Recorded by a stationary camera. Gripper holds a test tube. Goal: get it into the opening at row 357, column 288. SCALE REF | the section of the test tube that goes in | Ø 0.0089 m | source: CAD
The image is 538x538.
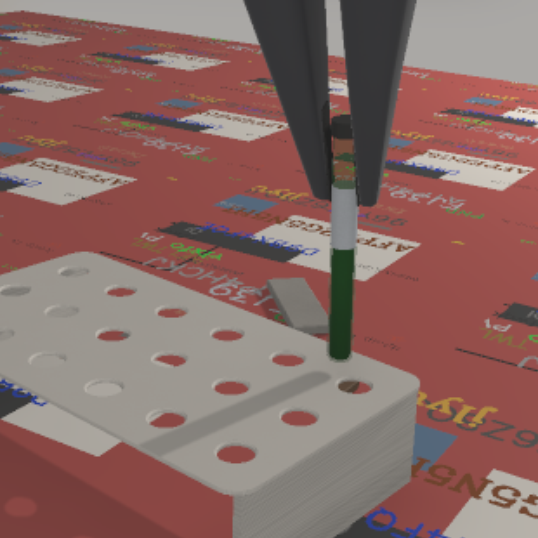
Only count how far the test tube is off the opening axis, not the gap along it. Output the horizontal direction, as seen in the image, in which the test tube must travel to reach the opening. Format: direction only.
left
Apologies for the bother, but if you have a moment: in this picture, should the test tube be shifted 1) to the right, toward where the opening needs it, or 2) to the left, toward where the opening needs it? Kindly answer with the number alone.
2
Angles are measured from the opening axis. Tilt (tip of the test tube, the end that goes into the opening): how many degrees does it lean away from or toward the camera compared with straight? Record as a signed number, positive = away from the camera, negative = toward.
4.1°
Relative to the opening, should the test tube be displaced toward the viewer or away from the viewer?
Away from the viewer
